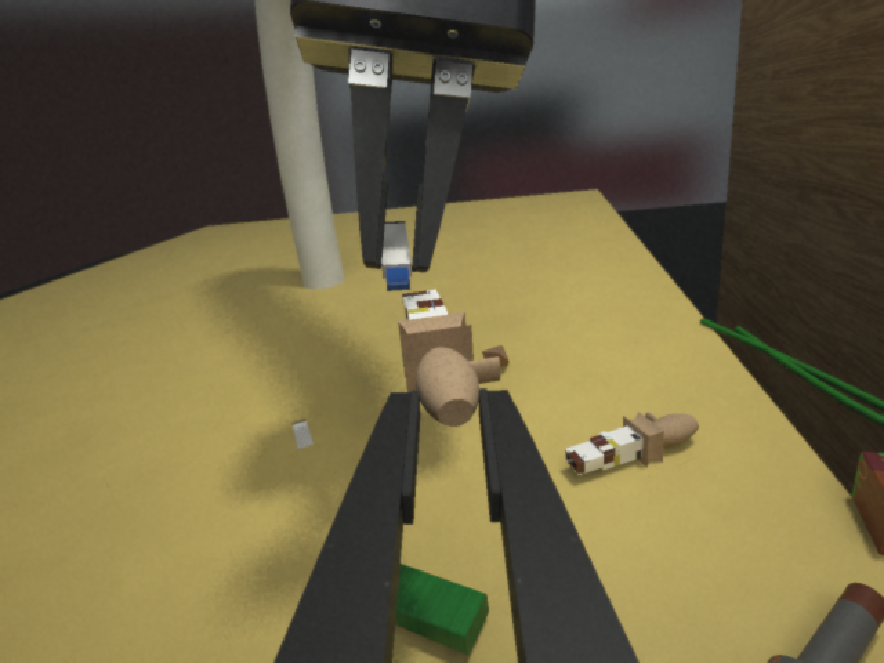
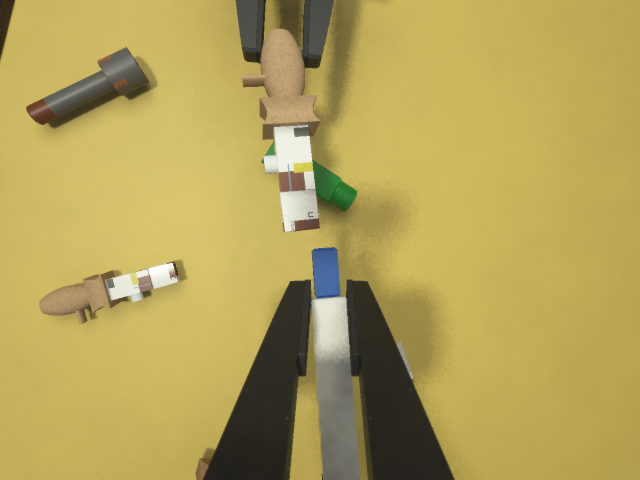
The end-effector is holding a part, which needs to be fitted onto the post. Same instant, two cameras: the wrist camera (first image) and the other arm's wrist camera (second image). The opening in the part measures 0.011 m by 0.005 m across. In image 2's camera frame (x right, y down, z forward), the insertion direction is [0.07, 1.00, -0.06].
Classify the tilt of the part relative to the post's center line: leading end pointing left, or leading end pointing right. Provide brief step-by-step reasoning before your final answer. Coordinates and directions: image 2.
Leading end at [301, 230]
50 mm back along its center line: [287, 112]
If it were straight, that would be at [293, 113]
The difference has a component of 5.3 px left
At about 2.36 px/mm, that's 5.3 / 2.36 = 2.2 mm
Its tail end leans asin(2.2 / 50) = 3° that way, so its leading end points right
Final answer: right

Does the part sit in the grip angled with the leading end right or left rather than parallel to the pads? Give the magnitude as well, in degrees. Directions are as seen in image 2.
right, 9°

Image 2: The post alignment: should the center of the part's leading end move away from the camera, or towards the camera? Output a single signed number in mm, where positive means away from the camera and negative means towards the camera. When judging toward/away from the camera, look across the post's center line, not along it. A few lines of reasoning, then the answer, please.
Image 2: leading end at [301, 230], post at [324, 247]
Image 1: leading end at [420, 301], post at [398, 287]
Let g be the gap along the axis, d the offset away from image 2's camera, and s the offset to the right in image 2
s ≈ -8.9 mm
In image 2 it looks 7.9 mm out along the axis: 1.0 g = 7.9
In image 1 it looks 6.6 mm out along the axis: 0.37 g + 0.92 d - 0.09 s = 6.6
Solving: g = 7.9 mm, d = 3.1 mm
Final answer: -3.1

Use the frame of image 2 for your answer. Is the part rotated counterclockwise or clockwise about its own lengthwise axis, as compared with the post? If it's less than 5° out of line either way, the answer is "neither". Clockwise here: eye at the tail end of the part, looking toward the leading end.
neither

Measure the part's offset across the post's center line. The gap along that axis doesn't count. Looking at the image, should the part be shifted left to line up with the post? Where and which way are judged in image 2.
No

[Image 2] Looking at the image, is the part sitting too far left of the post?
Yes

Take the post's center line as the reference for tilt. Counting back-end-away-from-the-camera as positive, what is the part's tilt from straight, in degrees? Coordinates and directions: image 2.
-2 degrees

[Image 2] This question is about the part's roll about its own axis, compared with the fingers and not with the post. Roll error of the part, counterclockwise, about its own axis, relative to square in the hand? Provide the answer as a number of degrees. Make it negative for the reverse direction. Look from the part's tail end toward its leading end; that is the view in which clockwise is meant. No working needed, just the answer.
3

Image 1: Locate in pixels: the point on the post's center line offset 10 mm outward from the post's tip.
[399, 296]

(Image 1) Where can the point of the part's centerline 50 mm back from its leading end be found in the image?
[437, 355]

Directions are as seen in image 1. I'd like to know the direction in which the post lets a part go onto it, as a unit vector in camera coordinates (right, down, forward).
[-0.13, -0.42, 0.90]

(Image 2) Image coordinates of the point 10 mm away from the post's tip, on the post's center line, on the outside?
[322, 223]

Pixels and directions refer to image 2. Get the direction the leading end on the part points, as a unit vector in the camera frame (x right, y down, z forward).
[0.12, 0.99, -0.02]

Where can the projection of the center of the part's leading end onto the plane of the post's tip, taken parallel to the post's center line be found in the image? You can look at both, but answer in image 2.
[302, 249]

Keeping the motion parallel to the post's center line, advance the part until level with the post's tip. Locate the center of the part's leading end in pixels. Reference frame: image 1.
[419, 293]

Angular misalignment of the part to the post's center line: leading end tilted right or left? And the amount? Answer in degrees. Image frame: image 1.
left, 3°

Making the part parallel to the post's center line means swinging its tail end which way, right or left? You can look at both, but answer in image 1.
left
